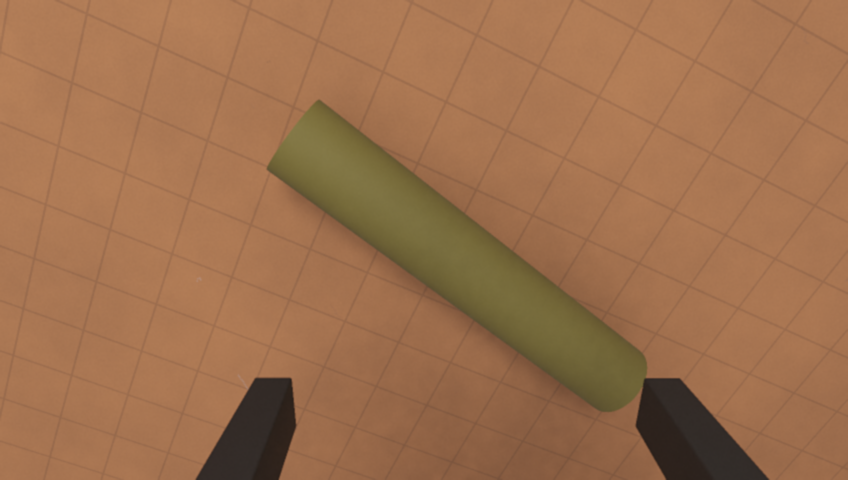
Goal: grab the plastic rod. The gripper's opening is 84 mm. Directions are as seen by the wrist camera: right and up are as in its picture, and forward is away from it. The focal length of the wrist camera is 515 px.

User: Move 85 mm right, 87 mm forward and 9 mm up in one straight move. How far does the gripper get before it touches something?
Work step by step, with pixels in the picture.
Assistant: Path of the gripper's tip: [467, 403] to [656, 313]
Height above the table: 110 mm to 26 mm
After 114 mm, a finger hits the plastic rod at [540, 334].
Answer: About 114 mm
